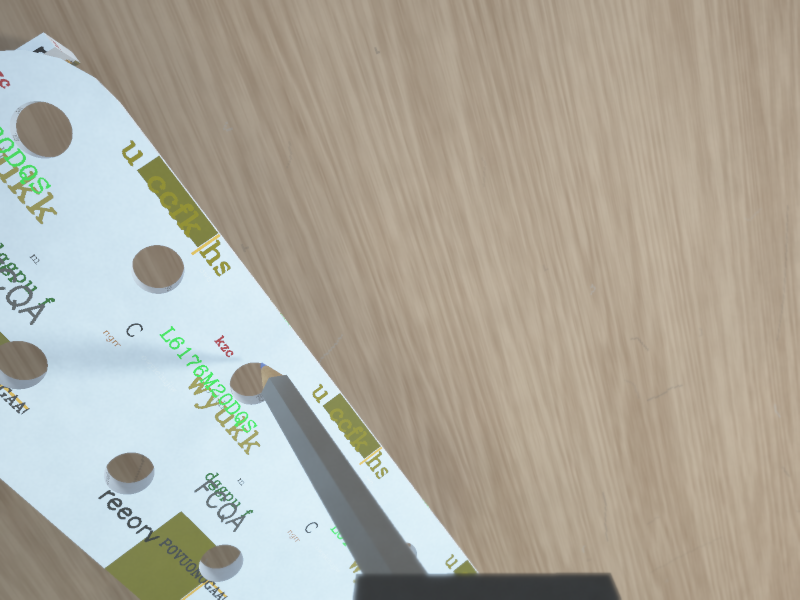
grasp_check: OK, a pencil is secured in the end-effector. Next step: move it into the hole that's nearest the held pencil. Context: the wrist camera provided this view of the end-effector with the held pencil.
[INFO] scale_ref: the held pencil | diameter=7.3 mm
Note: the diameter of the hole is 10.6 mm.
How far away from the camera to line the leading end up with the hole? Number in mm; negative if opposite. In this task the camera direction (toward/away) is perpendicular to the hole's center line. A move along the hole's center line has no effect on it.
5
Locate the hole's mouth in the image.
(253, 383)
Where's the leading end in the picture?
(262, 364)
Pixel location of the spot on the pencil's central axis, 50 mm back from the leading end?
(329, 470)
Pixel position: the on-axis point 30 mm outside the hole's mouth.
(270, 443)
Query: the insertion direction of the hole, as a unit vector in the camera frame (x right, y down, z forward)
[-0.33, -0.26, 0.91]
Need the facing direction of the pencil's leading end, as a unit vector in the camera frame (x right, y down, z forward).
[-0.41, -0.24, 0.88]
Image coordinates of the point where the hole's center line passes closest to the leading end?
(254, 388)
